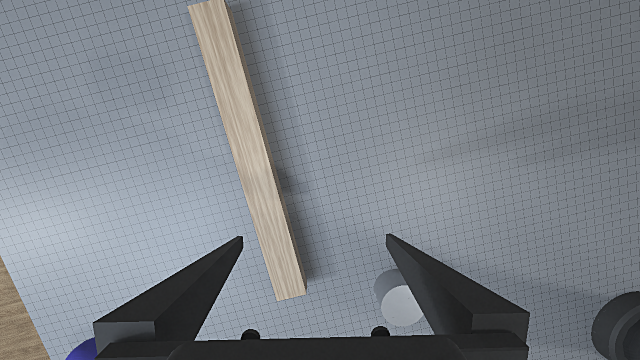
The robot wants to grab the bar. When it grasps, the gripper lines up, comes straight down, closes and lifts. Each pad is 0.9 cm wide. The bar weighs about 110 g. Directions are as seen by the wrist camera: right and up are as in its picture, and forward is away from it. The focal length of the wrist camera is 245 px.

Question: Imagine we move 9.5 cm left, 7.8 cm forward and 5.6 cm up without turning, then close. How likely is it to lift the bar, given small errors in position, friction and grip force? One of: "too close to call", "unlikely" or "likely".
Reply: unlikely

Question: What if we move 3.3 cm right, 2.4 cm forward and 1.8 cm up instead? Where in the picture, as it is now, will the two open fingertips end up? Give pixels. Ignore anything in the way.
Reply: (299, 209) and (422, 207)

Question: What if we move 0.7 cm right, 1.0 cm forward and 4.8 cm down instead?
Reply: (258, 310) and (392, 307)

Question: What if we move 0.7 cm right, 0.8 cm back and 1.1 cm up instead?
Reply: (250, 226) and (400, 224)

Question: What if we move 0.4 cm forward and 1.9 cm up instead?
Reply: (245, 210) and (384, 209)

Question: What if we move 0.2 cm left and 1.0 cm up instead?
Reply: (240, 226) and (382, 224)

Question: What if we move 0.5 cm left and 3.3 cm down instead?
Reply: (235, 293) and (378, 290)

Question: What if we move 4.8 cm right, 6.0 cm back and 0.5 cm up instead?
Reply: (318, 266) and (548, 262)

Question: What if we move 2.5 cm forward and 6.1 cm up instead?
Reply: (253, 148) and (376, 147)
